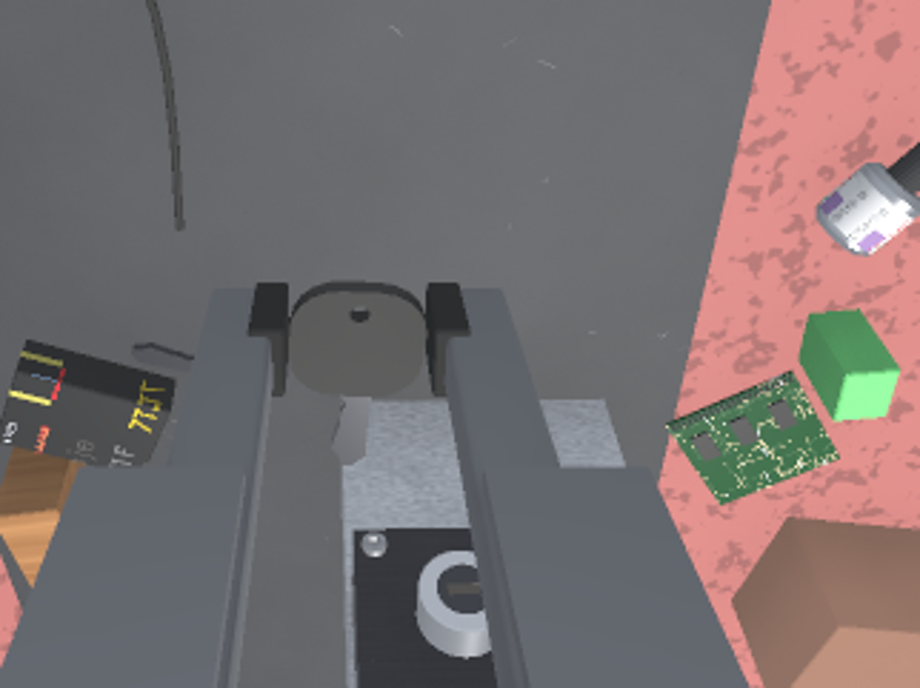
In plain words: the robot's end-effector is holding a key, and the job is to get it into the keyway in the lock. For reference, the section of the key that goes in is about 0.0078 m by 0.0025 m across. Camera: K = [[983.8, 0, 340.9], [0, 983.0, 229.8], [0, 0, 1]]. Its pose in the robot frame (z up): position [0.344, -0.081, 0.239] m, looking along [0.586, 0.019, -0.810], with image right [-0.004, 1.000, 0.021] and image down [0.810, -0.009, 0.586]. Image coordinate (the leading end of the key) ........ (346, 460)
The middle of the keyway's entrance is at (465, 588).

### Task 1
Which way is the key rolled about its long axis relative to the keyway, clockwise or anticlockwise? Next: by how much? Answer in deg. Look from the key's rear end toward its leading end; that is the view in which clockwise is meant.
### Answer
1° clockwise
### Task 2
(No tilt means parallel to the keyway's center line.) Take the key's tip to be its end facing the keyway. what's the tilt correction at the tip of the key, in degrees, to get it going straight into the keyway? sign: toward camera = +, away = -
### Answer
-2°
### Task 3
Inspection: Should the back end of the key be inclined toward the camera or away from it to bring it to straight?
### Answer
The back end should be inclined 2° toward the camera.
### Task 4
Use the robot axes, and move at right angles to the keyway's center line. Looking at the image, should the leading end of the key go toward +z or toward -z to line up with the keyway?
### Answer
+z
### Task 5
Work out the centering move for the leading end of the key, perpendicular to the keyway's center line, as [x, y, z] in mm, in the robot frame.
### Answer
[0.0, 29.0, 5.3]
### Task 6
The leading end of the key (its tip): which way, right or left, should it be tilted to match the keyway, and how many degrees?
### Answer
Right, 3°
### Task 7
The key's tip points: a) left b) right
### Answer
a
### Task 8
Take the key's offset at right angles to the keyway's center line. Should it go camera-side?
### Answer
Yes.
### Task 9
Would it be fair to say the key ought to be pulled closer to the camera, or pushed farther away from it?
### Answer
pulled
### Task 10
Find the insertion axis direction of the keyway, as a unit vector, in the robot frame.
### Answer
[1.00, 0.00, 0.00]
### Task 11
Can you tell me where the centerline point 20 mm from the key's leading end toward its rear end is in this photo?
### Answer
(352, 394)
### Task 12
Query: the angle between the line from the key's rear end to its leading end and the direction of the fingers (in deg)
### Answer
80
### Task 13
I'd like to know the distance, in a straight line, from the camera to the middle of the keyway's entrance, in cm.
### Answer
25.7 cm
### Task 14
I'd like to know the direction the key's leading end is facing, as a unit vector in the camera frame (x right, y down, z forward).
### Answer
[-0.06, 0.83, 0.56]
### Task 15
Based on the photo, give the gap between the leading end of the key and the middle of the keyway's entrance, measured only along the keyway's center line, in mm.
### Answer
40.8
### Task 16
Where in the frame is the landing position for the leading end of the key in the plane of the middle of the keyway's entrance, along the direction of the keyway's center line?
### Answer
(345, 571)
